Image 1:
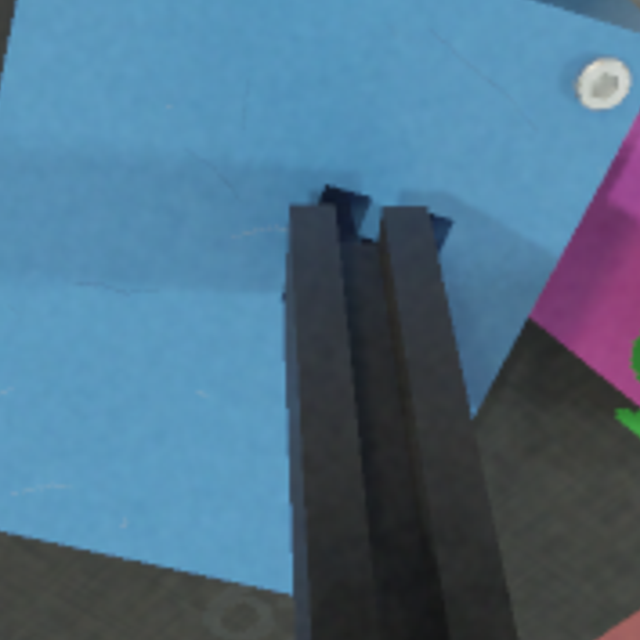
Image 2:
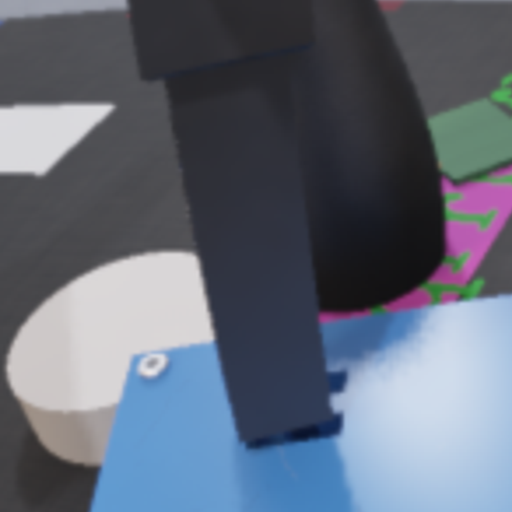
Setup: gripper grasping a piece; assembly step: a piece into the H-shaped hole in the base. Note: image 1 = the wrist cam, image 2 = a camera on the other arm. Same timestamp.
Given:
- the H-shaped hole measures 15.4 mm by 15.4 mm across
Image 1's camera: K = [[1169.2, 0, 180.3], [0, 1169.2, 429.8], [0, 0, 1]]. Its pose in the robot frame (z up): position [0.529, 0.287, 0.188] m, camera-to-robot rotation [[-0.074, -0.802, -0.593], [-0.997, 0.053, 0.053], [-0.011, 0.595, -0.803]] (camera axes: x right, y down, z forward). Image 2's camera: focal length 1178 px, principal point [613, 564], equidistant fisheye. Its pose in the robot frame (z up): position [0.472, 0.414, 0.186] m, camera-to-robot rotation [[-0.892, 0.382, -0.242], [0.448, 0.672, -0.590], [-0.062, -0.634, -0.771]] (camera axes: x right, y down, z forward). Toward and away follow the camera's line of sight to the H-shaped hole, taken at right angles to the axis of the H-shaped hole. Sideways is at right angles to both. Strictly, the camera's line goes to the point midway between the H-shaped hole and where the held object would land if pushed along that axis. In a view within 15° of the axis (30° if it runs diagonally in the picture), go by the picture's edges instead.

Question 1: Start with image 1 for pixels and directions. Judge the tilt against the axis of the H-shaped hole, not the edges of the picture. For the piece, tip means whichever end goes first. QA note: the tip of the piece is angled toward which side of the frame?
Right
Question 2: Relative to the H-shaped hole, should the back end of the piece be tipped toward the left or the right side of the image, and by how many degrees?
Toward the right side, 3 degrees
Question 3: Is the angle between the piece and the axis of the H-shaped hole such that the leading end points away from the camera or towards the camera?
Towards
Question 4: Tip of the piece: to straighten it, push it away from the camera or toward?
Away
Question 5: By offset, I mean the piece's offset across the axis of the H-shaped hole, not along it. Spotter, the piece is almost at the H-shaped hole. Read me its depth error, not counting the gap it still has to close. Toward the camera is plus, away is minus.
+3.0 mm
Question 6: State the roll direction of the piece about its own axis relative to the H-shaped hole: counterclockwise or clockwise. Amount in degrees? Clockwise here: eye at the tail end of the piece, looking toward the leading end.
17 degrees counterclockwise
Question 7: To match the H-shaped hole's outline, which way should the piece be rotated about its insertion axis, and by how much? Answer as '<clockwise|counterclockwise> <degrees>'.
clockwise 17
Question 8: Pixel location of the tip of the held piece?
[352, 260]
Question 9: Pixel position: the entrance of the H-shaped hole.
[365, 261]
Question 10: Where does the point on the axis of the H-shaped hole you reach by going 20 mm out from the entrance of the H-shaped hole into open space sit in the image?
[388, 356]
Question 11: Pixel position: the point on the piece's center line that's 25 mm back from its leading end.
[369, 412]
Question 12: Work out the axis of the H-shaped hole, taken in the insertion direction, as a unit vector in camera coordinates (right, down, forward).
[0.01, -0.60, 0.80]
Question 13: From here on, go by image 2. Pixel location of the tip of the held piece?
[277, 402]
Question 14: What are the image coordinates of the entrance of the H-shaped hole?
[297, 408]
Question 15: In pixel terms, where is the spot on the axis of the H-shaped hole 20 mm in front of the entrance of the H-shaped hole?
[263, 308]
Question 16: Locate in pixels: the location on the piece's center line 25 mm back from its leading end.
[253, 267]
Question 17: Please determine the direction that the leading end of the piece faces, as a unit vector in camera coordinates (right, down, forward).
[-0.06, 0.65, 0.76]
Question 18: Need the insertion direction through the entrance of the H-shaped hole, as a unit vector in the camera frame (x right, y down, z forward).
[0.06, 0.63, 0.77]
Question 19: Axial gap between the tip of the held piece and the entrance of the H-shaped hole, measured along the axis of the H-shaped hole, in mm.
4.3 mm
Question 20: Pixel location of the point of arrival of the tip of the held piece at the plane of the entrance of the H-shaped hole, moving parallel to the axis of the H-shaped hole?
[284, 422]
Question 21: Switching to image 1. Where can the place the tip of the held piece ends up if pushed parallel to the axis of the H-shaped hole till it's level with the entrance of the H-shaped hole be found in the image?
[348, 242]
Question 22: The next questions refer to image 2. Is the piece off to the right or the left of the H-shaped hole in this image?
The left
